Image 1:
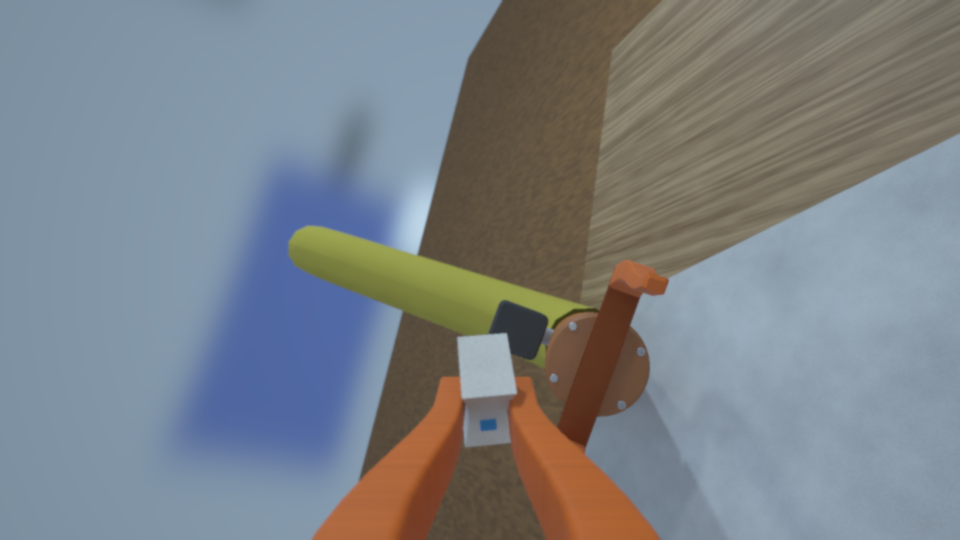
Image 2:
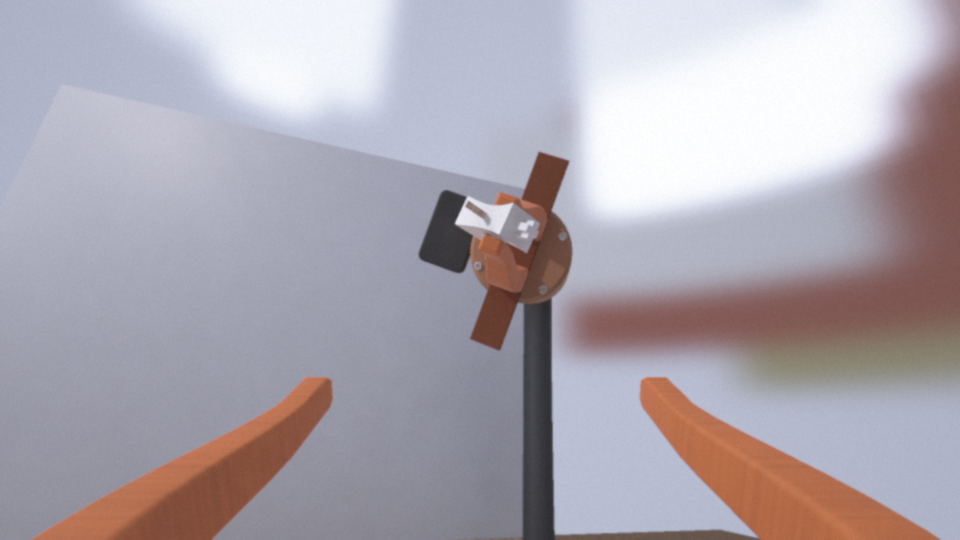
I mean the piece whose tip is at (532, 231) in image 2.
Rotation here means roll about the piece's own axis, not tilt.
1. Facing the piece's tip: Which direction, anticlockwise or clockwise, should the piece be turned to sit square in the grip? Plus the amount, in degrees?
6.0° anticlockwise

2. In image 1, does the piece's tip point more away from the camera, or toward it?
away

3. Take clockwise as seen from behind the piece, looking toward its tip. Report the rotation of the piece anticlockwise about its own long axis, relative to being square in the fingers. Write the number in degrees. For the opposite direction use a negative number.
6.0
